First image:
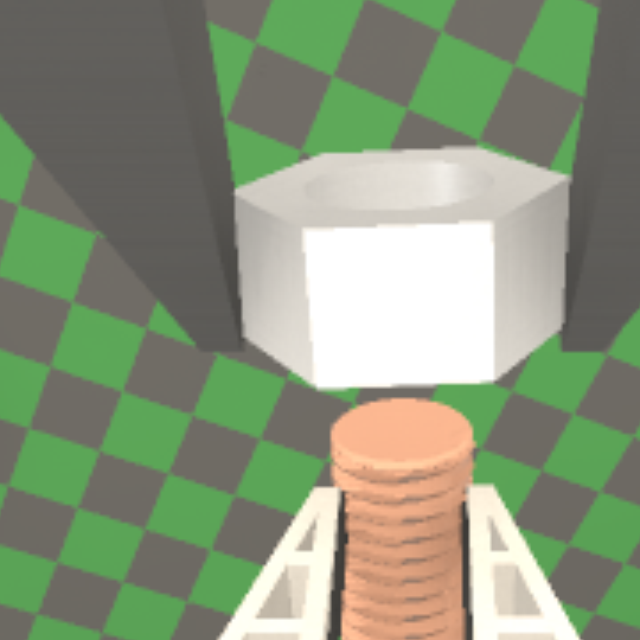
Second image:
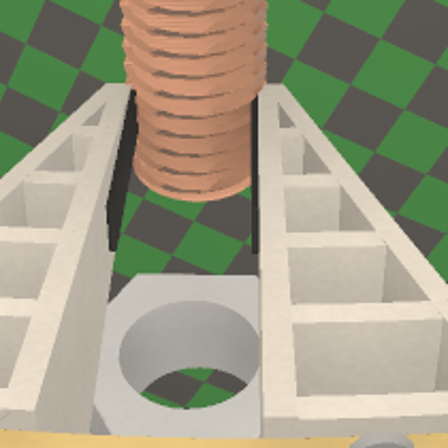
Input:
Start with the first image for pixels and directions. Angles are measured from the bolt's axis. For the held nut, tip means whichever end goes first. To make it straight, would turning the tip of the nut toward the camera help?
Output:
No
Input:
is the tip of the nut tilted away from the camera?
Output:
no
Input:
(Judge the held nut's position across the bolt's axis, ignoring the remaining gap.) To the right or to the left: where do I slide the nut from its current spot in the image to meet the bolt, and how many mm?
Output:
To the left, 0.7 mm
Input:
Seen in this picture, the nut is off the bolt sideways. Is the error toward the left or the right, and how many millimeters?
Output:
Toward the right, 0.7 mm
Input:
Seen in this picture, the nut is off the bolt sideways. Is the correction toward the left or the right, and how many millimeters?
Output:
Toward the left, 0.7 mm
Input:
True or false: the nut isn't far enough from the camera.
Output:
True
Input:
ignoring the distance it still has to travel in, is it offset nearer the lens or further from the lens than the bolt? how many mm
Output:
nearer the lens, 18.0 mm
